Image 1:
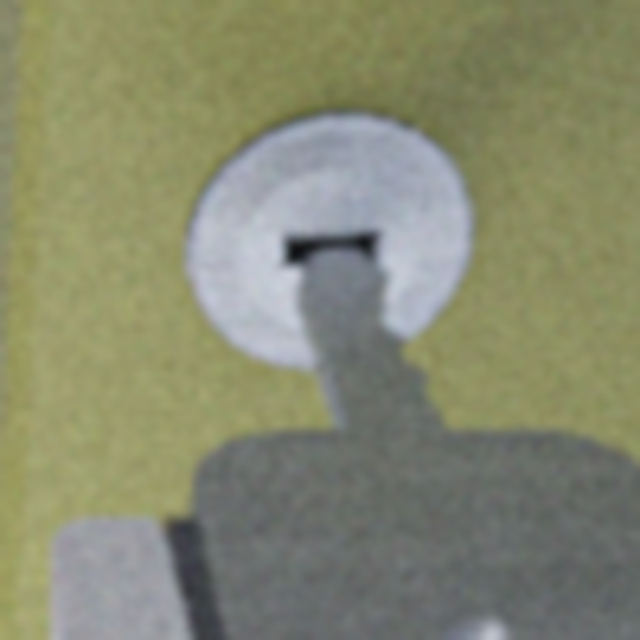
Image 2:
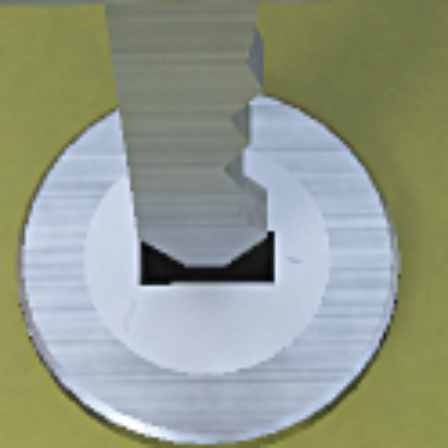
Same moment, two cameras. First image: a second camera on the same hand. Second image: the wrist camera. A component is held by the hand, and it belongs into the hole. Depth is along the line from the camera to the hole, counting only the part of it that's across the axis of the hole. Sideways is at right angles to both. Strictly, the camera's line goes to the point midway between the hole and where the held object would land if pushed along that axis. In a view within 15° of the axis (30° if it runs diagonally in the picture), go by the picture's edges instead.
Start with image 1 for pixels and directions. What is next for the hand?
It's lined up and straight, so slide it straight in.
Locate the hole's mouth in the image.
x=331, y=250
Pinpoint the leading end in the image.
x=335, y=265
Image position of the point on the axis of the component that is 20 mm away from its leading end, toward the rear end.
x=390, y=422
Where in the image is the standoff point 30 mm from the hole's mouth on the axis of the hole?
x=417, y=495
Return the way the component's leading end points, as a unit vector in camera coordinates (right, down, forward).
[0.00, -0.59, 0.81]
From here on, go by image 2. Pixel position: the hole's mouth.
x=207, y=258
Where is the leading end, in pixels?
x=205, y=242
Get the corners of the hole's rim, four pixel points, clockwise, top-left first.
x=139, y=232, x=274, y=231, x=275, y=283, x=139, y=285
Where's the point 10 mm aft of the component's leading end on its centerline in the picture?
x=197, y=139
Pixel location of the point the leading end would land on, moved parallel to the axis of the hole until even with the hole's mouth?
x=207, y=260
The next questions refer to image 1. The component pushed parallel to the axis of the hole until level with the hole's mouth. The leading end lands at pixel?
x=330, y=251
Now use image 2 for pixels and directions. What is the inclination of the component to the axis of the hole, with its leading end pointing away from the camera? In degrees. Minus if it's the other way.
0
